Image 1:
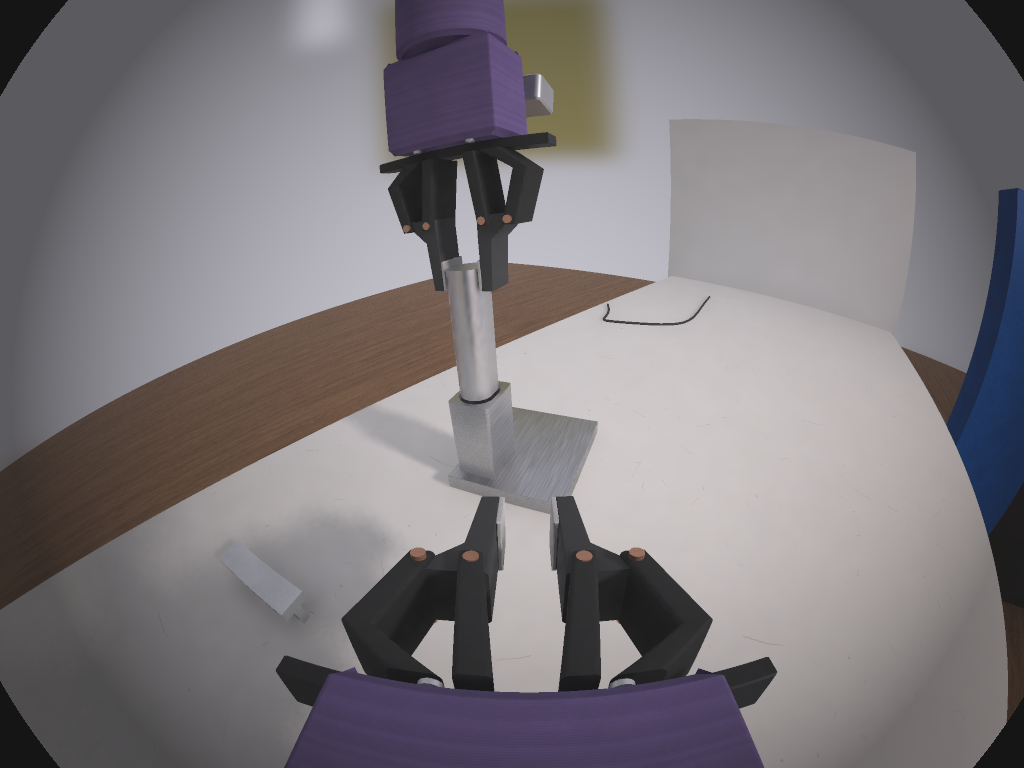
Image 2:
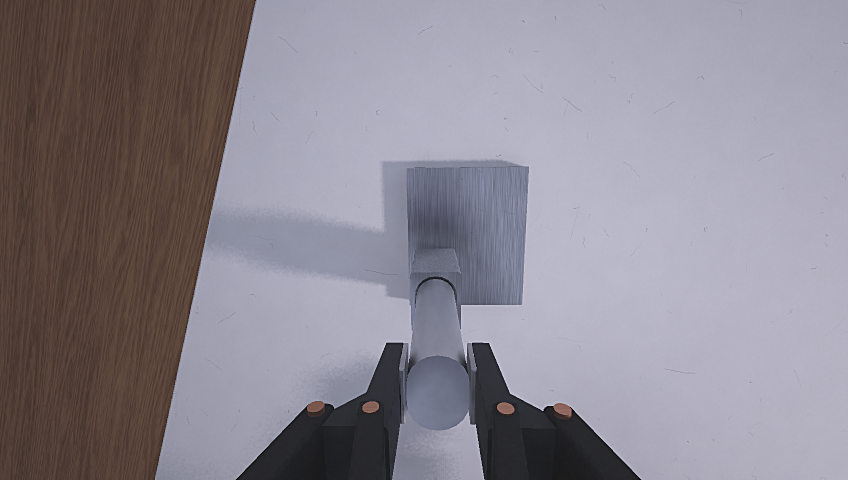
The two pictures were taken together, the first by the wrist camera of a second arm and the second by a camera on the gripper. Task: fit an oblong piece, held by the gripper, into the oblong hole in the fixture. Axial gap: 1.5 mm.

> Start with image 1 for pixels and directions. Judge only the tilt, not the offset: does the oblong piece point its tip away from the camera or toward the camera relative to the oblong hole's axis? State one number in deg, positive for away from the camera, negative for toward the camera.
0

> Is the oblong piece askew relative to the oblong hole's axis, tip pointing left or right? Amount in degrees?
0°

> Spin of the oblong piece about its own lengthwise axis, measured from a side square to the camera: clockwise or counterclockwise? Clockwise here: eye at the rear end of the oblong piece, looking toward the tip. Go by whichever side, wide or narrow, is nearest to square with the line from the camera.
clockwise
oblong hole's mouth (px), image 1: (480, 392)
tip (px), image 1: (479, 390)
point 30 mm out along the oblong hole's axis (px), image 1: (475, 351)
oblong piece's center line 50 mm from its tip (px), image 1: (472, 319)
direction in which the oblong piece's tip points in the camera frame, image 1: [0.05, 0.88, 0.47]
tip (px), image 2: (435, 303)
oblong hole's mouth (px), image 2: (435, 302)
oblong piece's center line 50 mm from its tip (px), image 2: (436, 346)
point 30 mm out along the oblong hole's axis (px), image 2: (436, 325)
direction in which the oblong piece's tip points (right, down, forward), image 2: [0.01, -0.20, 0.98]
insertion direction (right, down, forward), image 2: [0.02, -0.21, 0.98]
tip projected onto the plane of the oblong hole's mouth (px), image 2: (435, 302)
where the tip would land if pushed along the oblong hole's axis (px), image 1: (480, 392)
